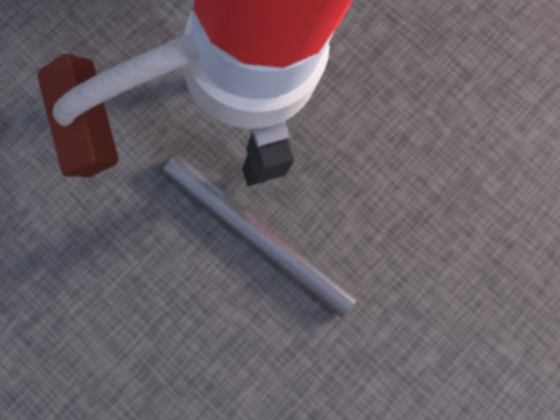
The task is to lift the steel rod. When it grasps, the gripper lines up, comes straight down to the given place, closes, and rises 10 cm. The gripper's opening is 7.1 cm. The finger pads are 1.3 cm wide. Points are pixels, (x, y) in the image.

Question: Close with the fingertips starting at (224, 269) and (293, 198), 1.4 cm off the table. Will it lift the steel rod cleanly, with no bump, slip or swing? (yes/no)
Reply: no
